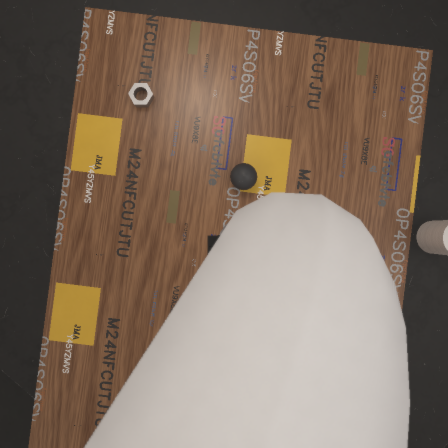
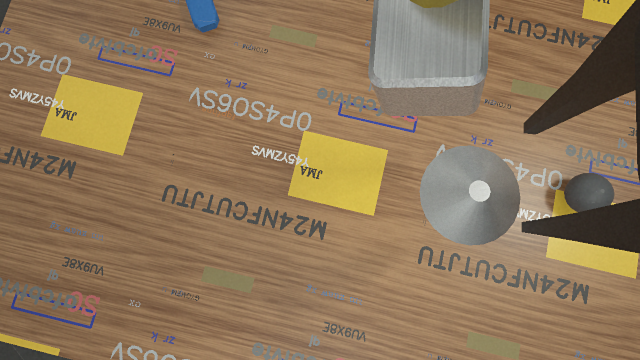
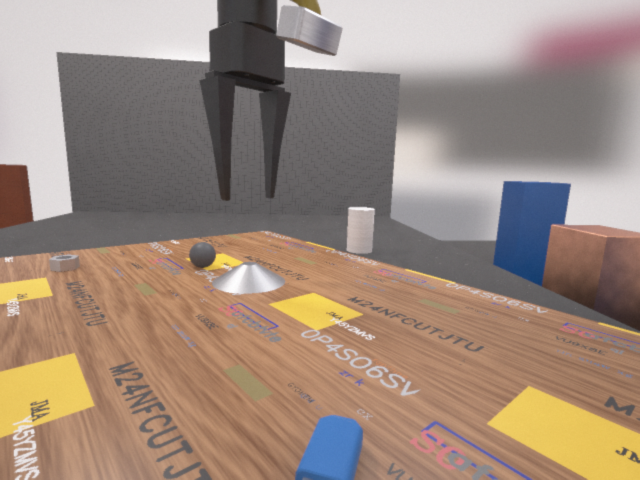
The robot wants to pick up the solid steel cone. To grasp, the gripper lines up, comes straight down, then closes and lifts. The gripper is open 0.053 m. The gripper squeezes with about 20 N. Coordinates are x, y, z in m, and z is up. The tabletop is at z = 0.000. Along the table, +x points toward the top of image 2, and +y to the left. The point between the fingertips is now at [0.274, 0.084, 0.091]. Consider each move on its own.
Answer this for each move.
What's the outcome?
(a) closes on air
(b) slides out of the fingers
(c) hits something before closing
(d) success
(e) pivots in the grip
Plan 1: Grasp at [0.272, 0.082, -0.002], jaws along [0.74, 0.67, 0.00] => c
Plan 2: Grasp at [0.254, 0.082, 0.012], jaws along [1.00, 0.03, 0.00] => c
